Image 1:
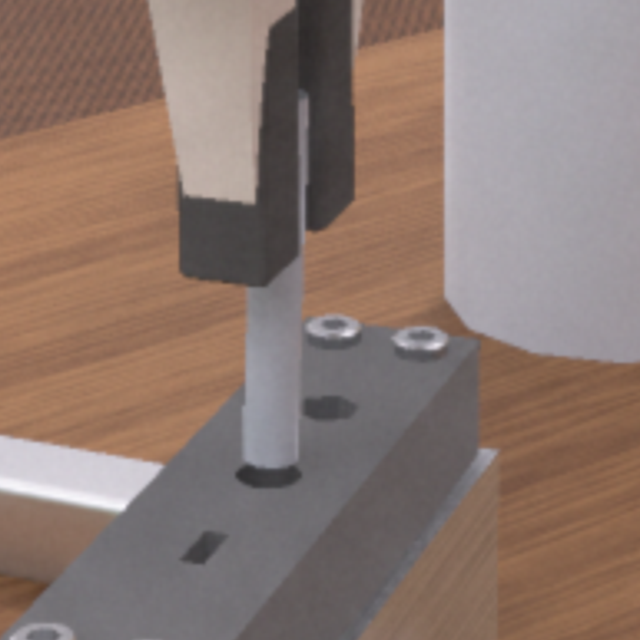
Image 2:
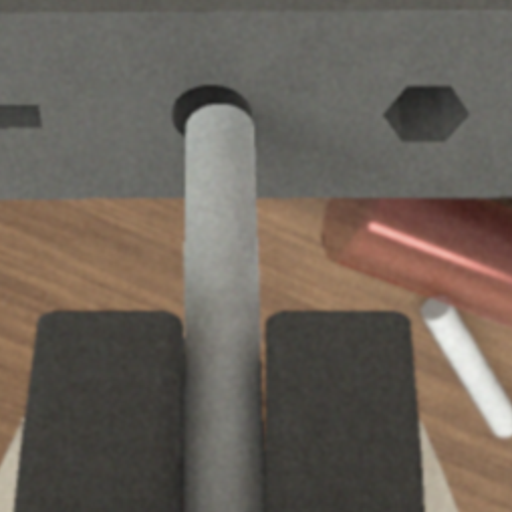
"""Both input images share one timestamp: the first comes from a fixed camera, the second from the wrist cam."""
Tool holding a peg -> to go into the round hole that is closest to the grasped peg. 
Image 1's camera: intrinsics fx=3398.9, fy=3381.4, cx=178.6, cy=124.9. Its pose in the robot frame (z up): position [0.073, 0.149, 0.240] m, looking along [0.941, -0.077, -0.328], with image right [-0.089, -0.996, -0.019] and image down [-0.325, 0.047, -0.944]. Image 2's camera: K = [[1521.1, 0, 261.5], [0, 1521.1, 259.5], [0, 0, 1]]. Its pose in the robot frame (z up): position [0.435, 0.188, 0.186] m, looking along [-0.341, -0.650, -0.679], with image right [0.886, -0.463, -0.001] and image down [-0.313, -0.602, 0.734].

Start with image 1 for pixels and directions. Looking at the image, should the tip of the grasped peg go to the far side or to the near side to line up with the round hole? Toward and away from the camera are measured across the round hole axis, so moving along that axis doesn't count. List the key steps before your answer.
Image 1: tip at (270, 456), round hole at (268, 474)
Image 2: tip at (219, 129), round hole at (211, 115)
Let g be the gap along the axis, d the offset away from image 1's camera, and s the offset to the right in image 1
s ≈ 0.2 mm
In image 1 it looks 1.9 mm out along the axis: 0.91 g + 0.42 d = 1.9
In image 2 it looks 0.7 mm across the axis (right is positive): 0.91 d + 0.41 s = 0.7
Solving: g = 1.8 mm, d = 0.7 mm
Final answer: Near side
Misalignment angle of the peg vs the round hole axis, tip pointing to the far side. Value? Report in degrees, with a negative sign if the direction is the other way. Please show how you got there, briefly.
Tip at (270, 456)
10 mm back along its center line: (273, 367)
If it were straight, that would be at (269, 368)
The difference has a component of 0.6 px to the far side
At about 3.84 px/mm, that's 0.6 / 3.84 = 0.2 mm
Its back end leans asin(0.2 / 10) = 1° that way, so its tip points to the near side
Final answer: -1
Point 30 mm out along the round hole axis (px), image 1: (265, 204)
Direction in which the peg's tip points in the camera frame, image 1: [-0.02, 0.95, 0.31]
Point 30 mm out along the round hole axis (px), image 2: (201, 399)
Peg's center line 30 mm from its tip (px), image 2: (223, 424)
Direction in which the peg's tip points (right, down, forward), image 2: [-0.03, -0.75, 0.66]
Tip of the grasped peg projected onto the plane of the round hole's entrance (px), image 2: (220, 115)
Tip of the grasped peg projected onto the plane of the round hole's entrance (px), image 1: (270, 472)
